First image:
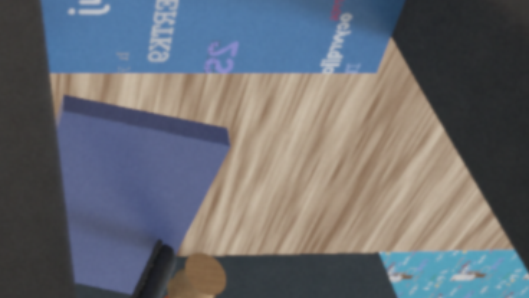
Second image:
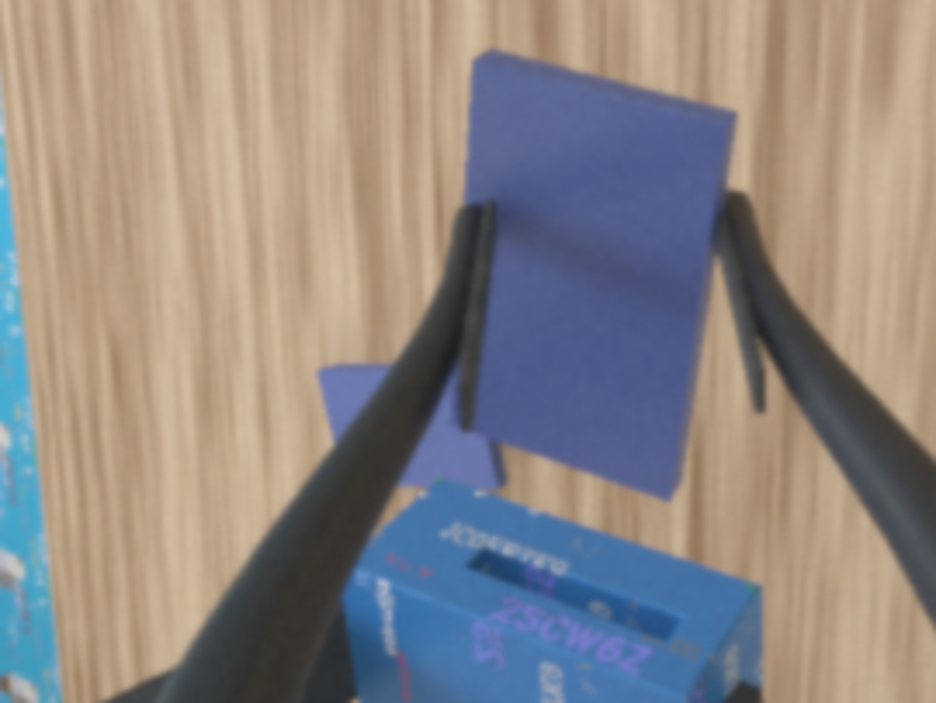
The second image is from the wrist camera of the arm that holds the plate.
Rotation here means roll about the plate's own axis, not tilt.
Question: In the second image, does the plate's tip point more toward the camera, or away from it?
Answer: Away

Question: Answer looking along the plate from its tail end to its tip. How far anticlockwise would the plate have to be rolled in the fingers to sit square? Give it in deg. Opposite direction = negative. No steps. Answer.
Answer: +25

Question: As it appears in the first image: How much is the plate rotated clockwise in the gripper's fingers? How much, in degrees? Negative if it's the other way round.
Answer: -25
